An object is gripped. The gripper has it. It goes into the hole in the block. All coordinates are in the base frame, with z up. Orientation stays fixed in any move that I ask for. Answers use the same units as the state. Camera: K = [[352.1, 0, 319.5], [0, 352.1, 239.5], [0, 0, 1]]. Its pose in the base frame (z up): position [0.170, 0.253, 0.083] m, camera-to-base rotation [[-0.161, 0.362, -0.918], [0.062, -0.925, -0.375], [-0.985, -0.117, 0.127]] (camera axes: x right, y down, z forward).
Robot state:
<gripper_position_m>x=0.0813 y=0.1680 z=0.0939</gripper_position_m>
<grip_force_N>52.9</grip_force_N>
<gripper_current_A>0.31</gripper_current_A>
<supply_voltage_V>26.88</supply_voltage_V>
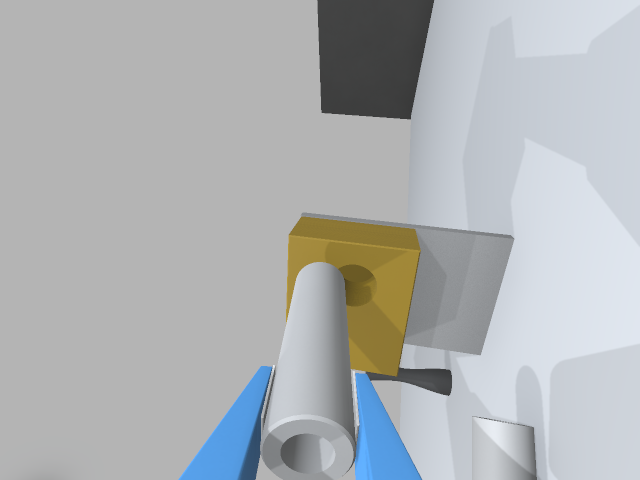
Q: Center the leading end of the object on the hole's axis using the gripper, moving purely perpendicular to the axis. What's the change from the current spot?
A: x=0.0000 y=-0.0047 z=-0.0163
